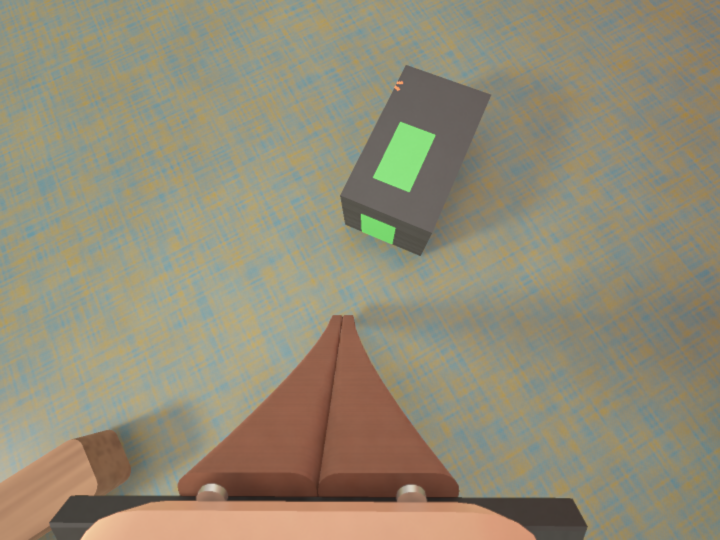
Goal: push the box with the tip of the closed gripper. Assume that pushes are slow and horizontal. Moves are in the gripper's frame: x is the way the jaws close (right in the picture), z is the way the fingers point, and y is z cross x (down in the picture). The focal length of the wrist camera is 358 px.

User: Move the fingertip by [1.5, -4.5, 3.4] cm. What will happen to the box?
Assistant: It slides, and turns clockwise by about 10° (seen from above).

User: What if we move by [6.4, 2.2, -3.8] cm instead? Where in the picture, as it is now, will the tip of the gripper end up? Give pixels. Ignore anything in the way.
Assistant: [539, 440]

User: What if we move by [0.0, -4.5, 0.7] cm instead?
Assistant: [340, 205]
